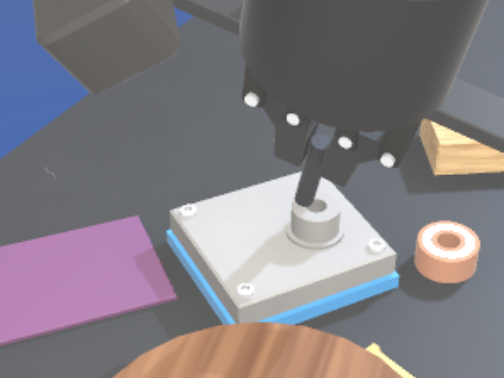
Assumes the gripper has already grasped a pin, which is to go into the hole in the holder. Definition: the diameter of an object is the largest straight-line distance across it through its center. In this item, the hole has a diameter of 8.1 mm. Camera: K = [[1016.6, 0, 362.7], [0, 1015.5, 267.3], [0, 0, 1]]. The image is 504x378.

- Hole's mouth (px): (316, 205)
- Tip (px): (304, 199)
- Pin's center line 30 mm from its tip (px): (319, 146)
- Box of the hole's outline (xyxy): [305, 199, 326, 212]
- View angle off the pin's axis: 39 deg
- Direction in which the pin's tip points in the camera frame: [-0.23, 0.55, 0.80]
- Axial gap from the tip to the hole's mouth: 1 mm
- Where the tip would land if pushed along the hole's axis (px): (304, 202)

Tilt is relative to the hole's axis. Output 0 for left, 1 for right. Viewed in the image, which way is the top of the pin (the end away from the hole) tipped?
1

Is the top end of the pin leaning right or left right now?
Right

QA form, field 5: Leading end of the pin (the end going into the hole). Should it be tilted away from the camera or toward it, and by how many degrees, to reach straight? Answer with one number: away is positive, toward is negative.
-14°

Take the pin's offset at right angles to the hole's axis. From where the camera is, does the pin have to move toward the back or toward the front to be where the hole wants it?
front

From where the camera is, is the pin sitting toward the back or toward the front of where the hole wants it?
back

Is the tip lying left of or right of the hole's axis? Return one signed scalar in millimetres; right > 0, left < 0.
-5
